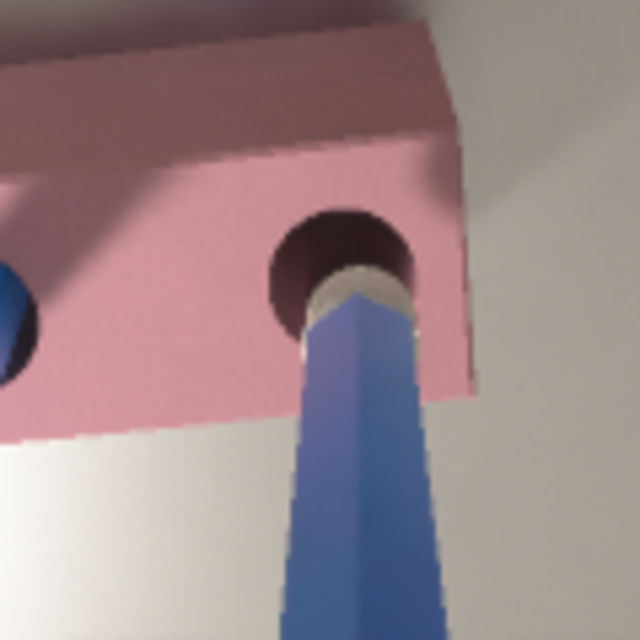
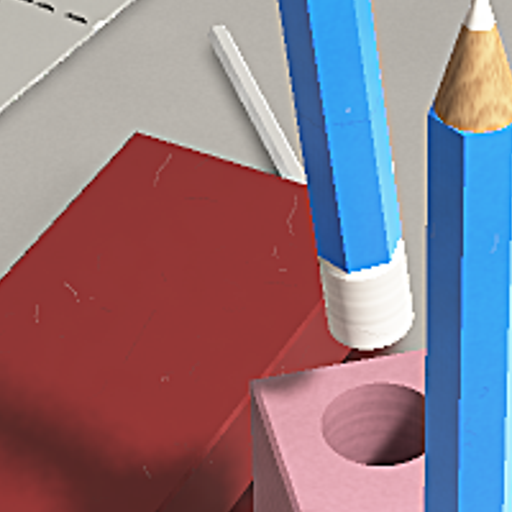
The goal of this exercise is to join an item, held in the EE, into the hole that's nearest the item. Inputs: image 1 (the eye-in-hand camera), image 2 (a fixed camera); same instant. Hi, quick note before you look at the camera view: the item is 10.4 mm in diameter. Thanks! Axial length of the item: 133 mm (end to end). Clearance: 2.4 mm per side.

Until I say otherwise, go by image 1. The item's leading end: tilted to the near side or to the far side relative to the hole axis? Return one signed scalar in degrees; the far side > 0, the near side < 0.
+6
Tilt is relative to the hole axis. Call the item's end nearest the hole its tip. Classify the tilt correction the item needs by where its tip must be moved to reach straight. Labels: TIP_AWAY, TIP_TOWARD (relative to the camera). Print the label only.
TIP_TOWARD
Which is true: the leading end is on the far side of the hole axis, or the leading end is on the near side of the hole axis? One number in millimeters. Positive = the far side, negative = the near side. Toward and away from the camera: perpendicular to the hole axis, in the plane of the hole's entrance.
-1
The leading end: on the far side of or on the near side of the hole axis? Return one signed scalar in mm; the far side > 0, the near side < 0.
-1
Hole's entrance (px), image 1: (342, 283)
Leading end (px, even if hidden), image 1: (361, 321)
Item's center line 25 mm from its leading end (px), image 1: (362, 382)
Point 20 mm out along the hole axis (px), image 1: (347, 348)
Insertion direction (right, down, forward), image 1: [0.00, -0.50, 0.86]
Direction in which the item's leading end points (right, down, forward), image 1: [0.03, -0.41, 0.91]
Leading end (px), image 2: (371, 325)
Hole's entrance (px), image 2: (381, 424)
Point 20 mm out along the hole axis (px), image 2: (381, 301)
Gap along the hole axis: 15 mm
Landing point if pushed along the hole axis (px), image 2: (371, 417)
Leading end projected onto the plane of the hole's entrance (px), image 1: (356, 274)
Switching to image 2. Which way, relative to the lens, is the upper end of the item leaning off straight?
Toward the lens
